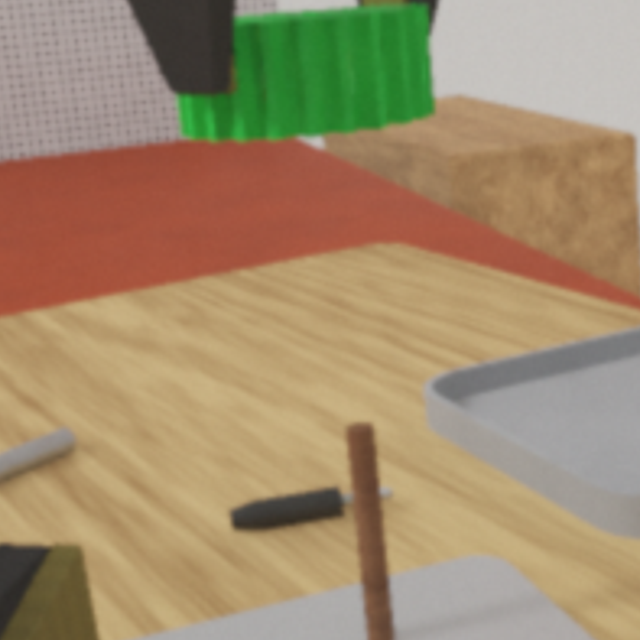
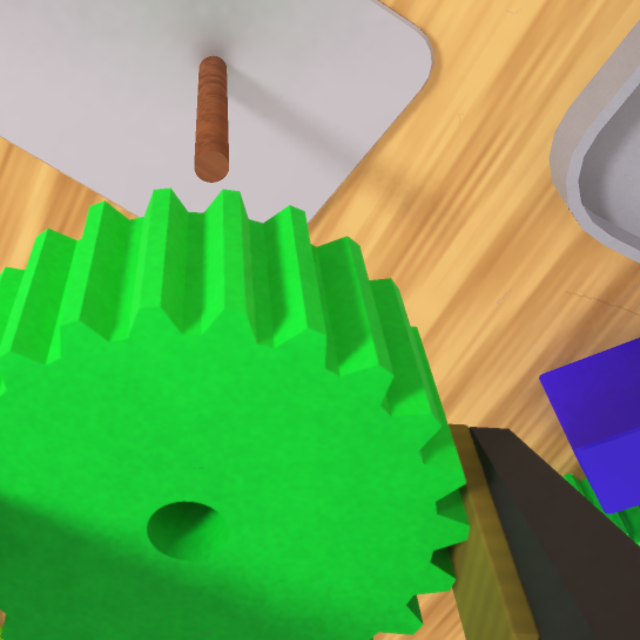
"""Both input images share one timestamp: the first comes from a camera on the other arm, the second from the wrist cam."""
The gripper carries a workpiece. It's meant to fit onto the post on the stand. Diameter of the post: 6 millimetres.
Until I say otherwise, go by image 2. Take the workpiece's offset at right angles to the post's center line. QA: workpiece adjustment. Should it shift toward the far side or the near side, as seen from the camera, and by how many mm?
Far side, 3 mm
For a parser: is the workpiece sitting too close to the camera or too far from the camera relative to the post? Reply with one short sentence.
It is too close to the camera.
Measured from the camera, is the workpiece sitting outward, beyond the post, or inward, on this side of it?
Inward
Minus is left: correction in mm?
2 mm
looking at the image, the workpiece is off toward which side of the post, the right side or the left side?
the left side
